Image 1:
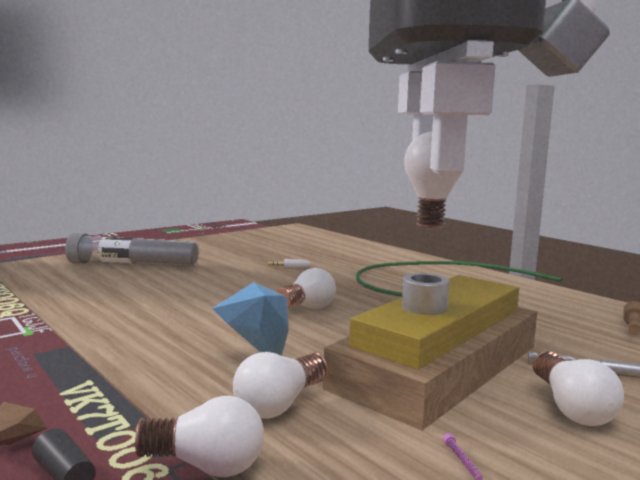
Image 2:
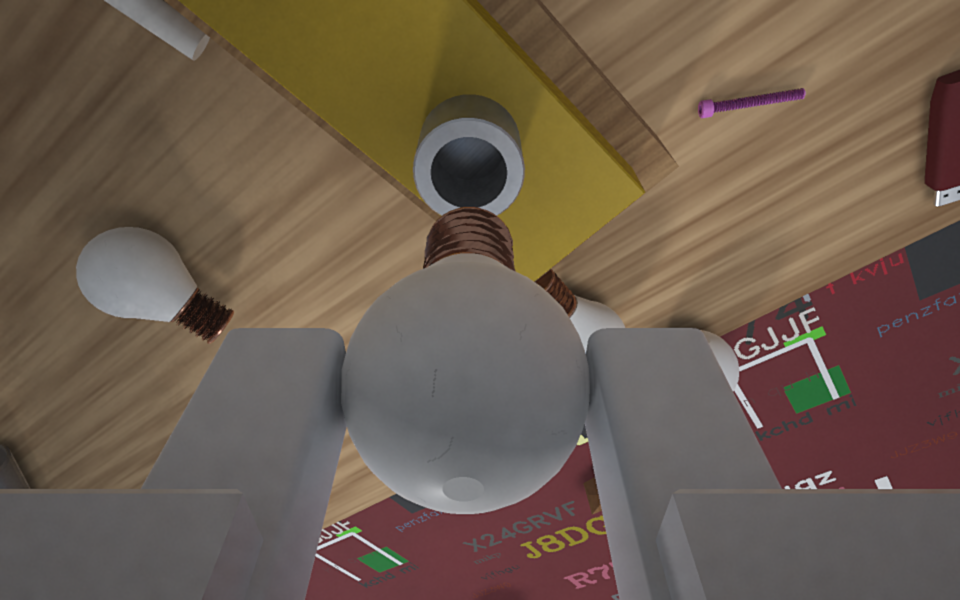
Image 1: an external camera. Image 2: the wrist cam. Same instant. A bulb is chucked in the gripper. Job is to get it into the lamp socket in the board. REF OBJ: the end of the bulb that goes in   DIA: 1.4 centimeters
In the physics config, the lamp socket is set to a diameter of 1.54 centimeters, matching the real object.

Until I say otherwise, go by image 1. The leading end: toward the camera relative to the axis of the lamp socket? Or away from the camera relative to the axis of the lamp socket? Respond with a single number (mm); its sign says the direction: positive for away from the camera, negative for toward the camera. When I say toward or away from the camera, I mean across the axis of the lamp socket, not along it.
-0.4
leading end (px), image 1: (430, 225)
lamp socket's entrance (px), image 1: (426, 278)
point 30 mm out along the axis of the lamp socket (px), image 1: (429, 218)
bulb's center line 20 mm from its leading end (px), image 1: (432, 184)
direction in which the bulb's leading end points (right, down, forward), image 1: [-0.02, 0.98, 0.21]
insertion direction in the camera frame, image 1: [-0.02, 0.98, 0.21]
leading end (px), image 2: (469, 243)
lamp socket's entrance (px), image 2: (468, 174)
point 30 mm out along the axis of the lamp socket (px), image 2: (466, 255)
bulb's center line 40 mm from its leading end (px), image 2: (464, 448)
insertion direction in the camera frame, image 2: [0.00, -0.60, 0.80]
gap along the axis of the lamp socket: 26.9 mm
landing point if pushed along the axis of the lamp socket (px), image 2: (471, 172)
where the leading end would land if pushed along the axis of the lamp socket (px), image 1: (427, 278)
